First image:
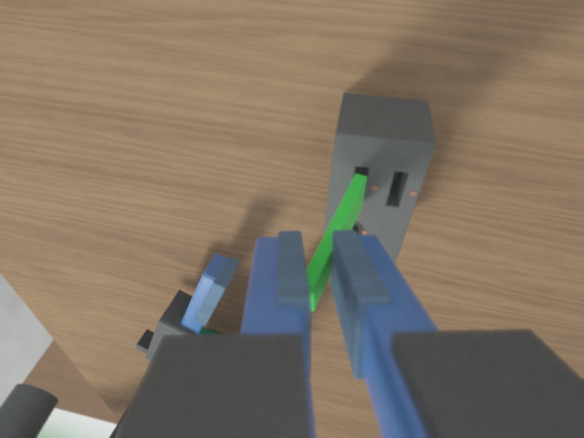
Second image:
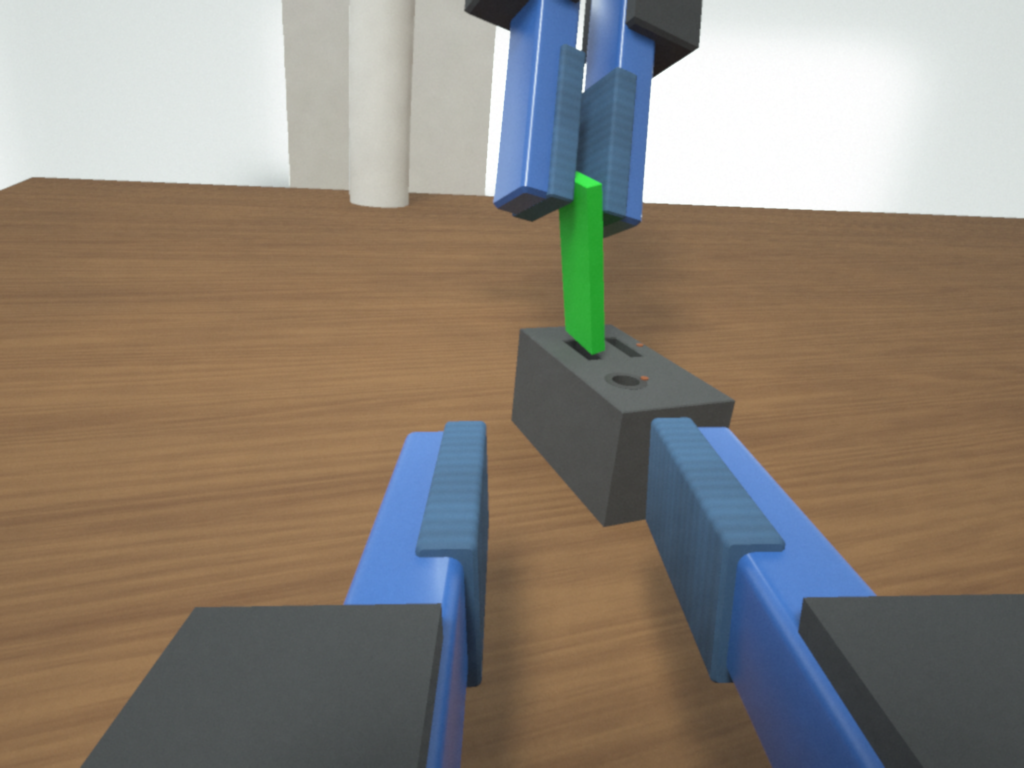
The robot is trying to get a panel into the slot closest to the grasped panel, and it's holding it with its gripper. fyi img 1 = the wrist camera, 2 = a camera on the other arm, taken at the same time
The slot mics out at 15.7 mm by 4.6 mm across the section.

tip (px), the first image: (359, 190)
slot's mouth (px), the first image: (359, 185)
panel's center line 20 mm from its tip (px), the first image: (339, 230)
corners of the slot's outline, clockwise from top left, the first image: (355, 167), (369, 168), (362, 202), (349, 200)
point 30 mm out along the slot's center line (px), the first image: (353, 246)
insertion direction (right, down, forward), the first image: [0.21, -0.66, 0.72]
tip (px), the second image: (584, 340)
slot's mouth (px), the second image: (582, 349)
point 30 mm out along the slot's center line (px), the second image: (597, 242)
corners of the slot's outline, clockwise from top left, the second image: (562, 340), (577, 339), (603, 358), (588, 359)
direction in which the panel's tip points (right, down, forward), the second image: [0.10, 0.81, 0.58]
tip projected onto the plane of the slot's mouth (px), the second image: (583, 349)
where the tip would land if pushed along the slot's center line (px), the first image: (359, 185)
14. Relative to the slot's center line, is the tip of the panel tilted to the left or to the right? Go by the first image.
right
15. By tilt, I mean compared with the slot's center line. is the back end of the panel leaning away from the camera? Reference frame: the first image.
yes
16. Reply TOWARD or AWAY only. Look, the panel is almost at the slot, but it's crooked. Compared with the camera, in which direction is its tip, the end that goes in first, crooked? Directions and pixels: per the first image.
TOWARD
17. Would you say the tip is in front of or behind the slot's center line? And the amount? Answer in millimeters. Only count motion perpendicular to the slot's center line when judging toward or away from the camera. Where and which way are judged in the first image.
behind, 0.1 mm
